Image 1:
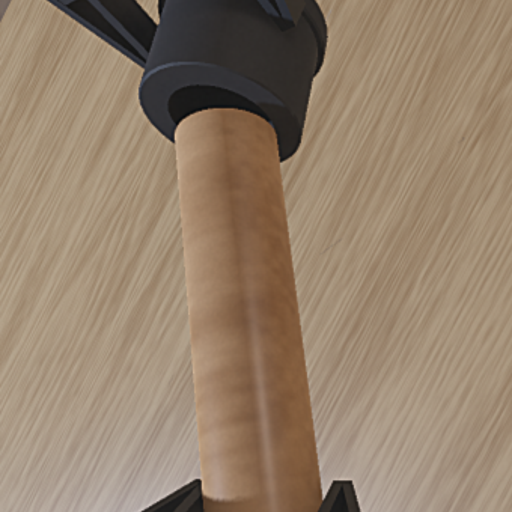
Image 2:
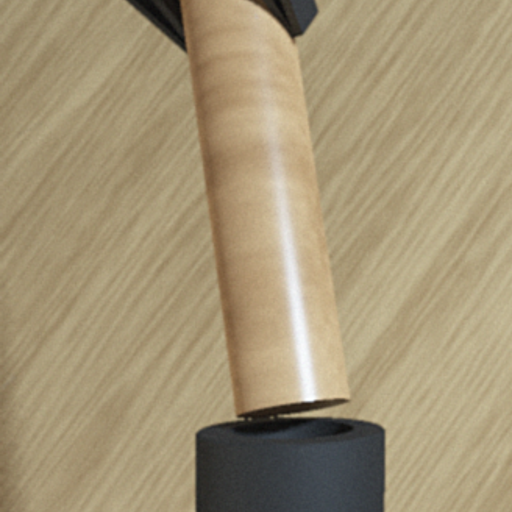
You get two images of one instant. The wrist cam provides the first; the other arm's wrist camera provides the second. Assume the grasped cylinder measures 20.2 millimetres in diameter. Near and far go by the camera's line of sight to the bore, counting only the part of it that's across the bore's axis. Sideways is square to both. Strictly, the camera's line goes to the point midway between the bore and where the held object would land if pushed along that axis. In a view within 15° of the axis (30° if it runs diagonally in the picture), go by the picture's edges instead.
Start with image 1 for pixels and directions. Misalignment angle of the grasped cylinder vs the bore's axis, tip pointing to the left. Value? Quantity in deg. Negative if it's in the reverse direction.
15

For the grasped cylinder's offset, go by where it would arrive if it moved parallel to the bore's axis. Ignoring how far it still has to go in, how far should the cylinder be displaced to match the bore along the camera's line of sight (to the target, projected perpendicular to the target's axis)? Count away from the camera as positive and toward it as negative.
-0.8 mm

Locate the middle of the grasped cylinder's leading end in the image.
(226, 139)

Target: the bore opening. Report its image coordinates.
(222, 121)

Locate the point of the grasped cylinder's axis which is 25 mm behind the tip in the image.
(237, 245)

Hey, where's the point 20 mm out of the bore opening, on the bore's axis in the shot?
(202, 202)

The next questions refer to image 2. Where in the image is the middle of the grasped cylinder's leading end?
(294, 408)

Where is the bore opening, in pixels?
(293, 428)

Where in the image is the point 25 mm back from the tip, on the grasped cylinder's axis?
(275, 276)

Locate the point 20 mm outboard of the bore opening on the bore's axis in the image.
(293, 317)

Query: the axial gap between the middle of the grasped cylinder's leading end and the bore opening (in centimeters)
0.34 cm

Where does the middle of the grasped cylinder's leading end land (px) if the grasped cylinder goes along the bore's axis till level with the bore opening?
(294, 427)

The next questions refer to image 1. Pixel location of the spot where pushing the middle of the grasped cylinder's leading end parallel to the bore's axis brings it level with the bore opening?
(230, 126)
